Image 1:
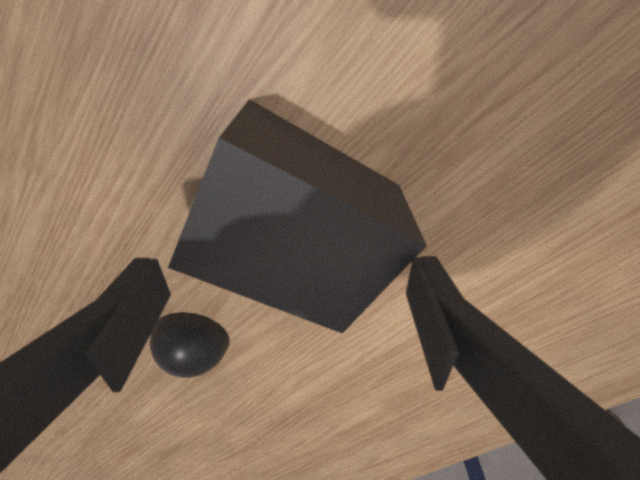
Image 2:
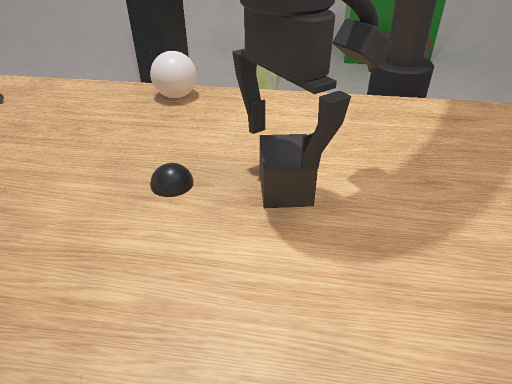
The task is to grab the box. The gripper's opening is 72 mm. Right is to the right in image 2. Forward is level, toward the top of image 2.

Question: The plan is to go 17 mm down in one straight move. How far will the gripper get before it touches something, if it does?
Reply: About 4 mm
